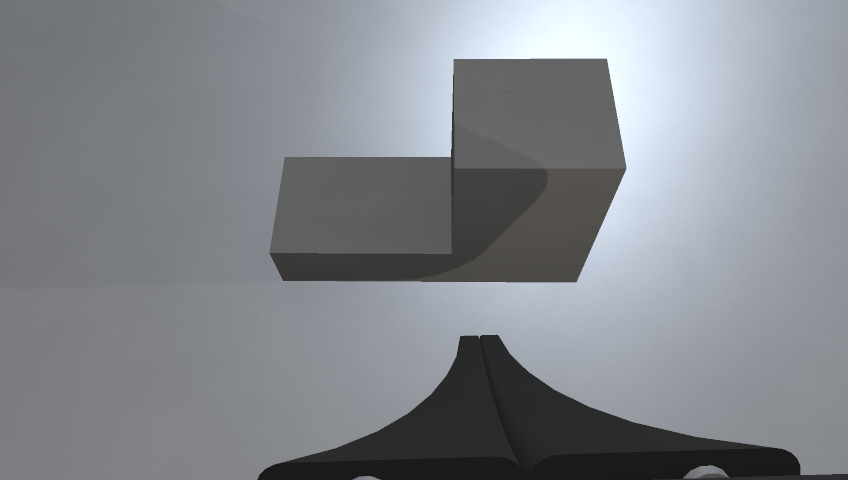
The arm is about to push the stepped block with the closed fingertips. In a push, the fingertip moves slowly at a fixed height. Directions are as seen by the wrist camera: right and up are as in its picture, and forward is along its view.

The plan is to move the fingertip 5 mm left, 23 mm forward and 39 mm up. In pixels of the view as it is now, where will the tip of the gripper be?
(452, 174)

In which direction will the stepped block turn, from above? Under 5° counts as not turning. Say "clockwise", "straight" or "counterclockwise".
clockwise

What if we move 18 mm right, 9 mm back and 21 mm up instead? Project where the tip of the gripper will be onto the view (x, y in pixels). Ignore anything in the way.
(576, 251)

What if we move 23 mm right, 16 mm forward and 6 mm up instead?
(570, 316)

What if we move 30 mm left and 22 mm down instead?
(335, 457)

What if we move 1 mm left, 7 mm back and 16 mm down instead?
(476, 440)

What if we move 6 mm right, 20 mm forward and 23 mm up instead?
(495, 241)
